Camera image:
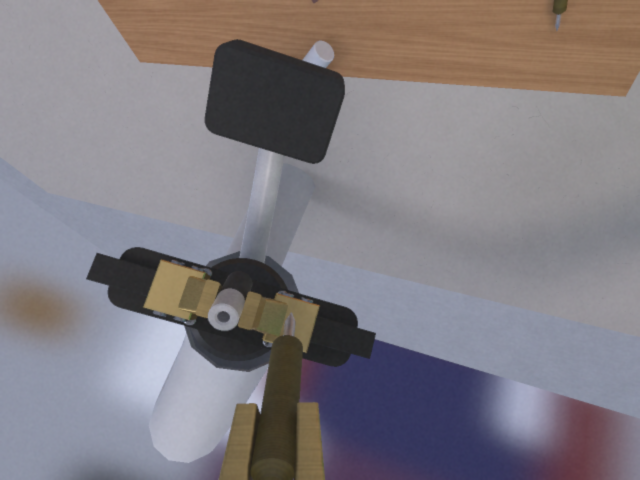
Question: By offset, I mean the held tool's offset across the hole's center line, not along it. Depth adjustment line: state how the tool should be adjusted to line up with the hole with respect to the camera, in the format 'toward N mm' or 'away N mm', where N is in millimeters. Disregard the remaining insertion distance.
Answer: away 8 mm
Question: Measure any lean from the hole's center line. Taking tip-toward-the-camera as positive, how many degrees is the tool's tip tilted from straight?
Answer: 5 degrees
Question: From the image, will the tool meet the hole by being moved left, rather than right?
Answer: Yes
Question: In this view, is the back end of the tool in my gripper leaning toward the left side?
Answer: No
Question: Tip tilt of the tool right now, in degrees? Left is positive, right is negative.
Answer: +2°
